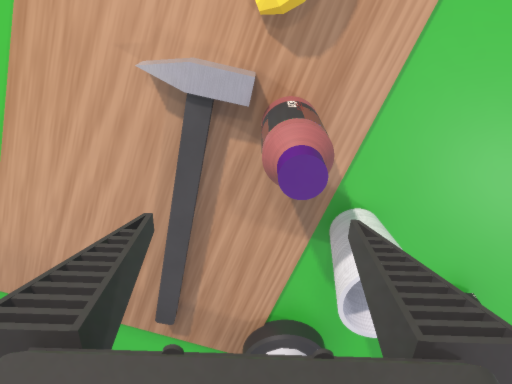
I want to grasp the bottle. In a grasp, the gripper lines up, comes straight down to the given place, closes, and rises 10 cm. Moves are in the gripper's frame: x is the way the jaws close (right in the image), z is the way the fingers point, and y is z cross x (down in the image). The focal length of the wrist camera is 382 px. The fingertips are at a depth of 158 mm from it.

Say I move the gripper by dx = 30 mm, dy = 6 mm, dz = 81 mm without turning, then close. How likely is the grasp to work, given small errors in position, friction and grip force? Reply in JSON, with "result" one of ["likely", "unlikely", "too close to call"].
{"result": "likely"}
